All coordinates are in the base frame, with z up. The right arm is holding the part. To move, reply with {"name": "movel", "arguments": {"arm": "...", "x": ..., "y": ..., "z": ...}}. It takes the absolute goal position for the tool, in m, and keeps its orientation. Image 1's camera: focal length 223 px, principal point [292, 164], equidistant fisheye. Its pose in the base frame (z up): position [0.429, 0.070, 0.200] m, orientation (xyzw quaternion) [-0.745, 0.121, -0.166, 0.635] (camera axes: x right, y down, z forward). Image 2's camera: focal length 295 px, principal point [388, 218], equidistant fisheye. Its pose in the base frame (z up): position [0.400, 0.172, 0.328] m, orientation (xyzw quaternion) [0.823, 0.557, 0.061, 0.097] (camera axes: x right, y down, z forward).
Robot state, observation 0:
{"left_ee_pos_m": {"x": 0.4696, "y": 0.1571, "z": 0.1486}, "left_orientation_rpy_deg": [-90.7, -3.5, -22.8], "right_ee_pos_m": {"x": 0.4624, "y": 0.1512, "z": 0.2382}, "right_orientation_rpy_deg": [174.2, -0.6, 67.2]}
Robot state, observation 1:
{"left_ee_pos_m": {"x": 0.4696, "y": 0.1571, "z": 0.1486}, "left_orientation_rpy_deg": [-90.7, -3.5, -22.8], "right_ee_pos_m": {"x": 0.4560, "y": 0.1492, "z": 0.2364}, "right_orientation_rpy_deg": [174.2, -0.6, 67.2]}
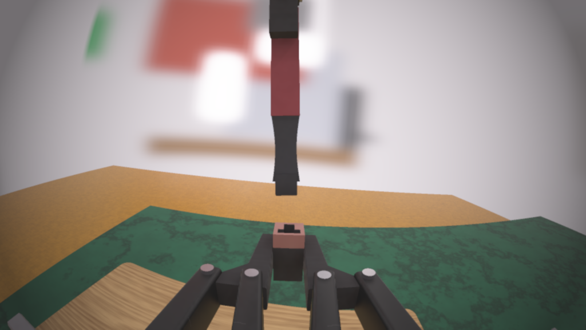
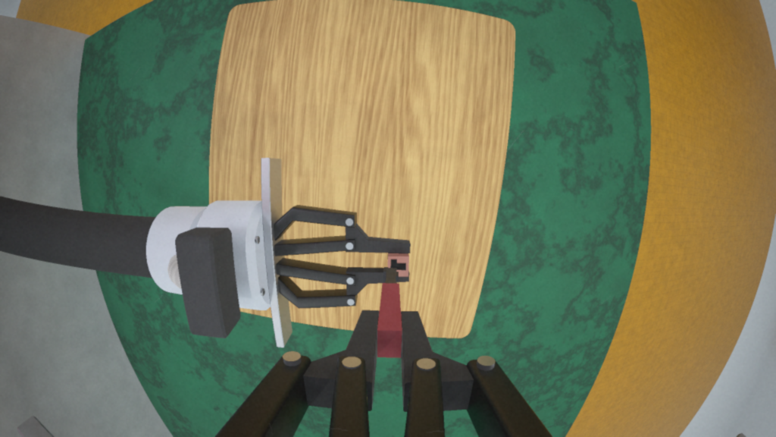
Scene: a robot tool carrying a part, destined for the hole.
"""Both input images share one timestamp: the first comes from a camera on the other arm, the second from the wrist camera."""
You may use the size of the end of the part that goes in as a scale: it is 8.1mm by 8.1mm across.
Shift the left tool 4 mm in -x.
{"name": "movel", "arguments": {"arm": "left", "x": 0.4656, "y": 0.1571, "z": 0.1486}}
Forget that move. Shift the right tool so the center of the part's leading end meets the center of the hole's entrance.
{"name": "movel", "arguments": {"arm": "right", "x": 0.4600, "y": 0.1524, "z": 0.2193}}
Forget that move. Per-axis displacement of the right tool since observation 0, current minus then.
{"x": -0.0064, "y": -0.0020, "z": -0.0018}
